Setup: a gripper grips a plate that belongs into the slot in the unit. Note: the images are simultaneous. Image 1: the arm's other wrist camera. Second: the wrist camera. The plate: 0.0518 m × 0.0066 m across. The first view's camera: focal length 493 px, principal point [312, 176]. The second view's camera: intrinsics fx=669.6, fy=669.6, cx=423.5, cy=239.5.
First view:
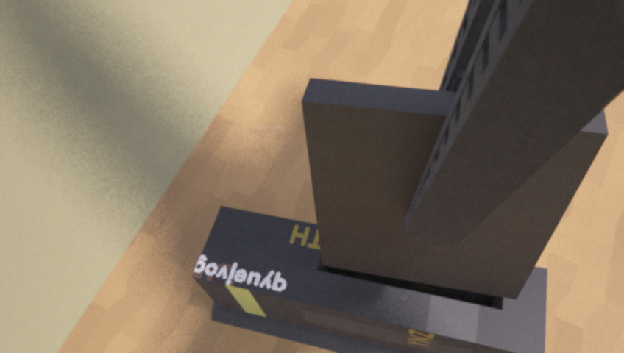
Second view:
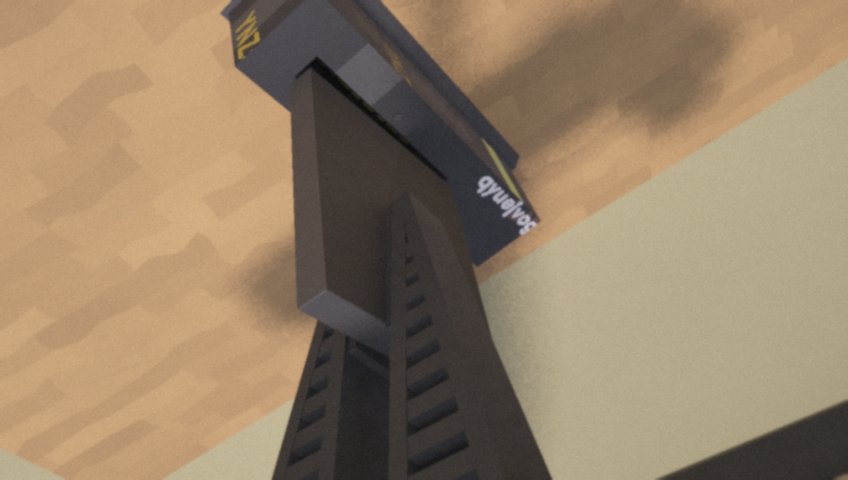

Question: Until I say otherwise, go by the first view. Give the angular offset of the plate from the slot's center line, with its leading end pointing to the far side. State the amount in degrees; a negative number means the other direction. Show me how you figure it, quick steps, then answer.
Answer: If it were straight, the plate would be seen about 21° from end-on
It's seen about 29° from end-on
Its tail end leans 29 - 21 = 8° to the far side, so its leading end points to the near side
So: -8
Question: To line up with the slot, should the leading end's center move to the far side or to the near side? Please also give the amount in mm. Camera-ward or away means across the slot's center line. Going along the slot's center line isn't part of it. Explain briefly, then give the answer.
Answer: The first view: leading end at [416, 271], slot at [407, 277]
The second view: leading end at [378, 140], slot at [378, 132]
Let g be the gap along the axis, d the offset away from the first view's camera, and s the offset to the right in the first view
s ≈ 2.2 mm
In the first view it looks 2.0 mm out along the axis: 0.35 g + 0.94 d - 0.02 s = 2.0
In the second view it looks 1.9 mm out along the axis: 0.58 g + 0.33 d - 0.75 s = 1.9
Solving: g = 6.2 mm, d = -0.1 mm
So: Far side, 0.1 mm
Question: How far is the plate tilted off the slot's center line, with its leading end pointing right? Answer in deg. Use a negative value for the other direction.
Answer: 0
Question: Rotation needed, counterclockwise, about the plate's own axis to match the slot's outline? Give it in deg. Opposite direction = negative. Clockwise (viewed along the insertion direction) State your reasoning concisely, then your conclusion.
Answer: Across its leading end, its midline runs from [324, 255] to [516, 288]
Matched to the slot, that would run from [325, 252] to [515, 292]
So it's rolled about 2° counterclockwise
So: -2
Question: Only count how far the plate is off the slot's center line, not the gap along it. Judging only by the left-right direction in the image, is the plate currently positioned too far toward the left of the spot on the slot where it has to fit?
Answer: No
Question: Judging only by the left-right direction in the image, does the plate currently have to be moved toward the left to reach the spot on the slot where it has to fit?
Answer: Yes
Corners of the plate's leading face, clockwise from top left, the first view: [327, 245], [515, 277], [516, 300], [322, 265]
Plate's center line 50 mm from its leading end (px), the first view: [438, 149]
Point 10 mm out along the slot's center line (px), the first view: [409, 264]
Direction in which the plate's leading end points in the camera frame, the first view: [0.08, 0.63, 0.77]
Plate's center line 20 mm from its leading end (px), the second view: [387, 197]
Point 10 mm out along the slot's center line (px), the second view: [387, 155]
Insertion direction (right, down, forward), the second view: [-0.26, -0.66, 0.70]
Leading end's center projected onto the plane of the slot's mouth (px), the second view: [373, 127]
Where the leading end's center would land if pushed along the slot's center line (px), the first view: [415, 279]
